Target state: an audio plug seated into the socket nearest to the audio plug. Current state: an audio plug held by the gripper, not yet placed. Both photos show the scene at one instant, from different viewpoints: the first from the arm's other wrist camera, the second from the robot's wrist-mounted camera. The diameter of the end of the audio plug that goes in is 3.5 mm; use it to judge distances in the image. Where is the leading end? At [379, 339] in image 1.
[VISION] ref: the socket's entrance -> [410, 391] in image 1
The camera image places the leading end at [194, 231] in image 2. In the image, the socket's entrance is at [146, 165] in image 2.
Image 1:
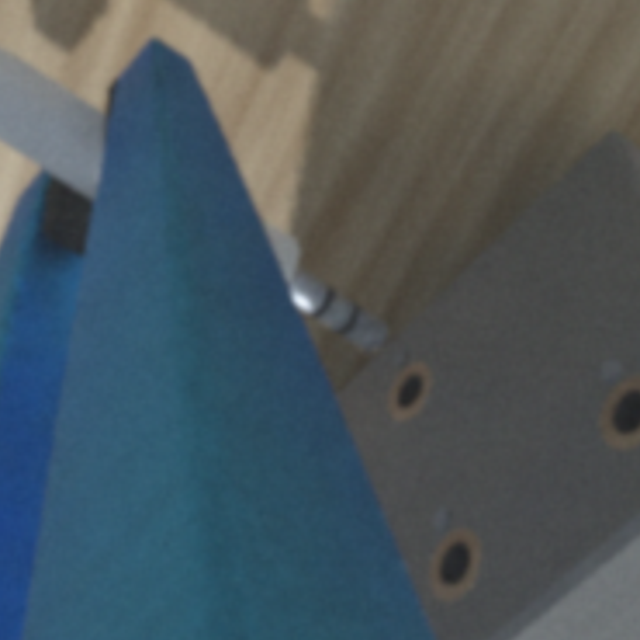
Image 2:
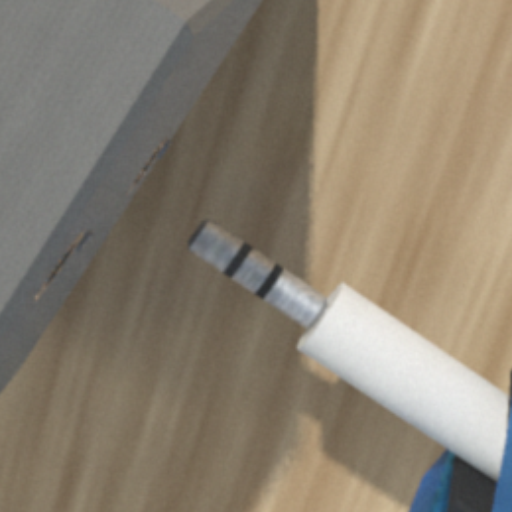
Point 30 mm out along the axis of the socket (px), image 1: [180, 248]
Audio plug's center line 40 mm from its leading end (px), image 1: [64, 134]
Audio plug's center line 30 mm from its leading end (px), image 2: [456, 407]
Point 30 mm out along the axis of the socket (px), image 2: [420, 344]
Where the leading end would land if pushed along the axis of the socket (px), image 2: [131, 190]
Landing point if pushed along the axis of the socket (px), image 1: [429, 370]
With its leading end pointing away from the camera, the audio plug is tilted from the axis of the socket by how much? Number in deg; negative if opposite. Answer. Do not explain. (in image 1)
+1
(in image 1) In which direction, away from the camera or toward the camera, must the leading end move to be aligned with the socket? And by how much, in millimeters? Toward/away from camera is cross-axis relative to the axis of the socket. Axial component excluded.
Away, 1.2 mm
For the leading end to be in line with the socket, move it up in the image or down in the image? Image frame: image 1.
Down
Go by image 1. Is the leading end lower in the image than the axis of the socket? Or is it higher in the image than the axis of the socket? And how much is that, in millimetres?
Higher, 2.8 mm
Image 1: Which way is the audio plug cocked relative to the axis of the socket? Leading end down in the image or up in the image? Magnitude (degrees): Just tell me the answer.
Down, 1 degree
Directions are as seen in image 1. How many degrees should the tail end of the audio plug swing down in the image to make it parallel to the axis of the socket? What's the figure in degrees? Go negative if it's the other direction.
+1
